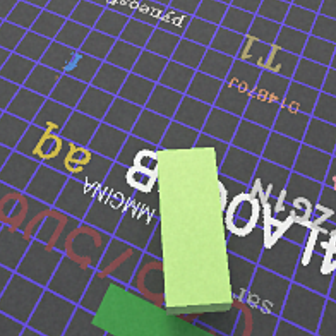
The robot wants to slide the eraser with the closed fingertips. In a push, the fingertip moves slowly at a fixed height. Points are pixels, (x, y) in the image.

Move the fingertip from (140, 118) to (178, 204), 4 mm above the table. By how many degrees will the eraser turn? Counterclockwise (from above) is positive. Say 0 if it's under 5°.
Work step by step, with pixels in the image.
In the image, it goes mostly down.
The center of mass is at (191, 226).
The push's line passes through the center of mass.
Pushing down, through the center of mass, slides it with almost no turn.
Answer: 0
